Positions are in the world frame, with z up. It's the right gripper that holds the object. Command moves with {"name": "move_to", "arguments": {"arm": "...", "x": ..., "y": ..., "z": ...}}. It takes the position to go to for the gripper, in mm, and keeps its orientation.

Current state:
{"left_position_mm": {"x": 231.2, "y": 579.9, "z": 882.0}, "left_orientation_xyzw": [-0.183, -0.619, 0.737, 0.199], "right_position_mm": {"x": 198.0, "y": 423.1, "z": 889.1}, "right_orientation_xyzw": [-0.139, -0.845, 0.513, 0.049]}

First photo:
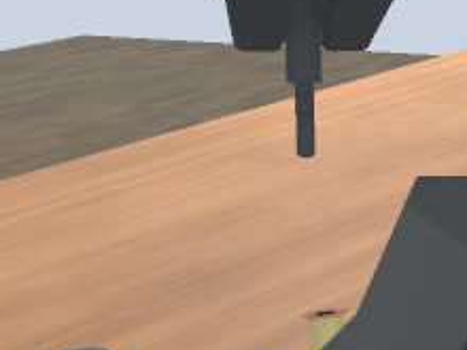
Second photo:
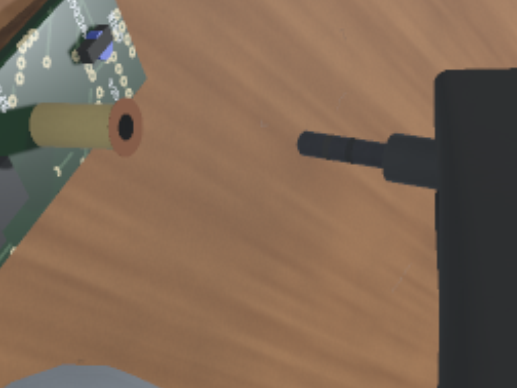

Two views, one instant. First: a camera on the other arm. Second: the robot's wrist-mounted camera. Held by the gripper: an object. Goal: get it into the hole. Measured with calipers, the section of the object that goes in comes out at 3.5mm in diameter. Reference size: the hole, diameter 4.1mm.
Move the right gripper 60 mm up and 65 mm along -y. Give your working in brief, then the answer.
Now at {"x": 198.0, "y": 423.1, "z": 889.1}
Move by {"x": 0.0, "y": -65.0, "z": 60.0}
x: 198.0 + 0.0 = 198.0
y: 423.1 - 65.0 = 358.1
z: 889.1 + 60.0 = 949.1
Final answer: {"name": "move_to", "arguments": {"arm": "right", "x": 198.0, "y": 358.1, "z": 949.1}}
